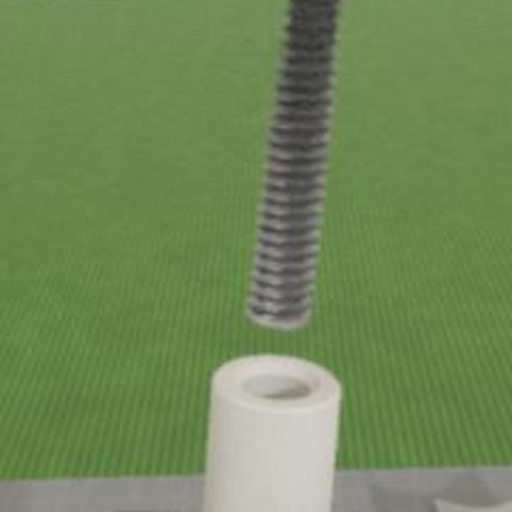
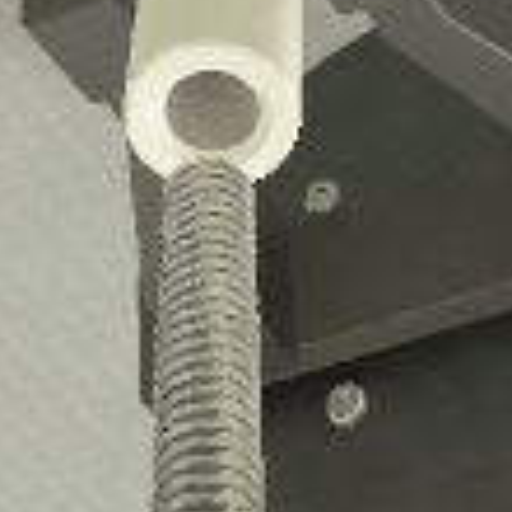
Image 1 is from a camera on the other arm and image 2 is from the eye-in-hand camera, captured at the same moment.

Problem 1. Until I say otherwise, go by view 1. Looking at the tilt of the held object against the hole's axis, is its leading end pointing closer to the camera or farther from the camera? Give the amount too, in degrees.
0°
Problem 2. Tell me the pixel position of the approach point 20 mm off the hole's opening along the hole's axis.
x=288, y=223
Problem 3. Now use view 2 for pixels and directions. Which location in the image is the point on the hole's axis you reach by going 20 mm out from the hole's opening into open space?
x=200, y=270
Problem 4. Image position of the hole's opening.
x=211, y=118
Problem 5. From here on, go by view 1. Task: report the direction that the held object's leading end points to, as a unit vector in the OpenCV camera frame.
[-0.11, 0.98, 0.13]
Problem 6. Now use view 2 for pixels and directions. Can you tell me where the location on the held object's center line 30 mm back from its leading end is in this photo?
x=206, y=460
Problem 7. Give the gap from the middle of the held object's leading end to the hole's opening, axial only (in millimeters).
8.5 mm
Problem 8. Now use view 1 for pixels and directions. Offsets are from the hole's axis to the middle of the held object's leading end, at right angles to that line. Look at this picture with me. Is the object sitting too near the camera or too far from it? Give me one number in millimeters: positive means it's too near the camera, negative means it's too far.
+1.3 mm
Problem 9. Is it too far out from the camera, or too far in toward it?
Too far in toward the camera, 1.3 mm.
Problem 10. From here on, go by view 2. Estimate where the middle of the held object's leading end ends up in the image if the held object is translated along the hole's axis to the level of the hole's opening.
x=212, y=131
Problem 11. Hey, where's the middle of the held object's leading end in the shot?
x=208, y=192
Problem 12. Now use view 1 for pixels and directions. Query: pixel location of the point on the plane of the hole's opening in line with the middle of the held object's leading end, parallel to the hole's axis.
x=272, y=384
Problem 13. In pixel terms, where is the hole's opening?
x=276, y=380
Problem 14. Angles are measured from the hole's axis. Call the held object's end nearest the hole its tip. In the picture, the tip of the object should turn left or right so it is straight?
right
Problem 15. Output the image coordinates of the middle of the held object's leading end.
x=277, y=317
